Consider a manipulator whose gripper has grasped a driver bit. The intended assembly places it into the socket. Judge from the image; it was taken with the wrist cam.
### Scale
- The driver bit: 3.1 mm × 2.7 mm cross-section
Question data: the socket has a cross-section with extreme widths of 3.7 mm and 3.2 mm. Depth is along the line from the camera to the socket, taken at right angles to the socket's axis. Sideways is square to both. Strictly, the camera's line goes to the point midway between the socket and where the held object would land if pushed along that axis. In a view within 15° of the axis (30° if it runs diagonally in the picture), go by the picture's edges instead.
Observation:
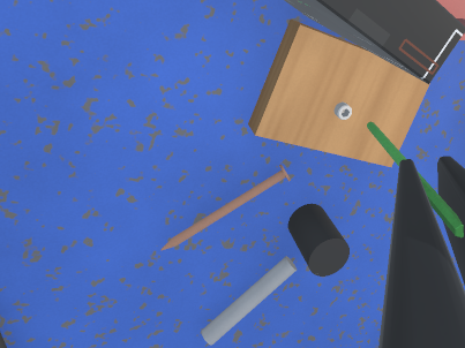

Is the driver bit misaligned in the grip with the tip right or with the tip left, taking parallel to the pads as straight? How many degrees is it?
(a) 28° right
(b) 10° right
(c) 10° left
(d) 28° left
c
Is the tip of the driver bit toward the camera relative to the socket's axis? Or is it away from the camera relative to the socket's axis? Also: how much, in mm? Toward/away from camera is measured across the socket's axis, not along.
Away, 1.4 mm
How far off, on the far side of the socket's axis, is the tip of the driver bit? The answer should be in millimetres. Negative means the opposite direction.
1.4
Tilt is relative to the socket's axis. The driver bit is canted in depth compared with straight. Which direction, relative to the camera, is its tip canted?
Away from the camera
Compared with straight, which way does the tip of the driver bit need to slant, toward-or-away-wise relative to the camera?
Toward the camera
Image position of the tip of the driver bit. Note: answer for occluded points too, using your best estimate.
(370, 125)
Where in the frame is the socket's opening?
(345, 113)
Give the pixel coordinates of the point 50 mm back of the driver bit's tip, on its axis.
(414, 176)
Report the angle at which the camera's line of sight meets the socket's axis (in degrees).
34°
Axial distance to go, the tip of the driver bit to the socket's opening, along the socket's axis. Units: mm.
15.7 mm
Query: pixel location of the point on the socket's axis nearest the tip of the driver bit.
(363, 128)
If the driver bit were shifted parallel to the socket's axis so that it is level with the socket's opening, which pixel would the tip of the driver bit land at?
(352, 109)
